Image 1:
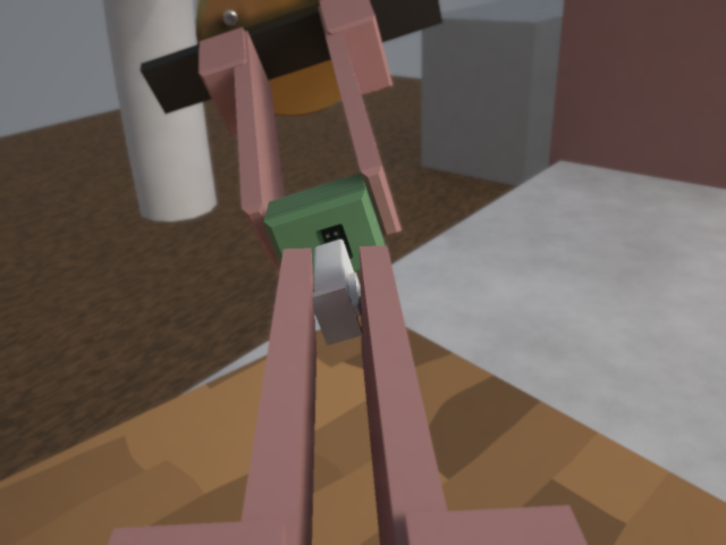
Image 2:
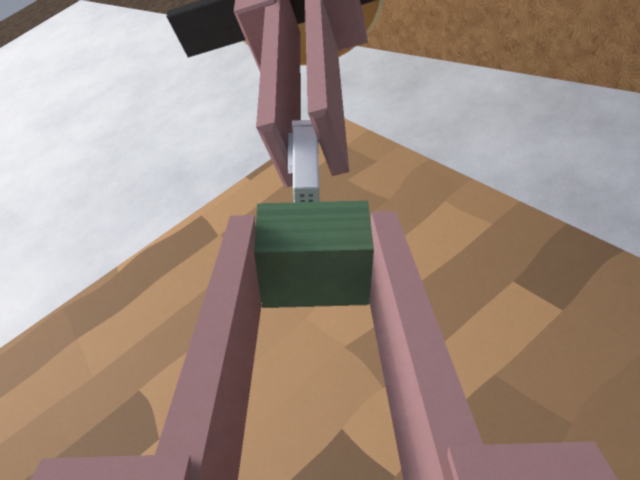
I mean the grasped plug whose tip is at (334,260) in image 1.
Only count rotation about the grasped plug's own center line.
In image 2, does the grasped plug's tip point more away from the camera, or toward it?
toward

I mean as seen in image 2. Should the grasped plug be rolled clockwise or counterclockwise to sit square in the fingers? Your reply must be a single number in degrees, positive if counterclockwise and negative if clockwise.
+16
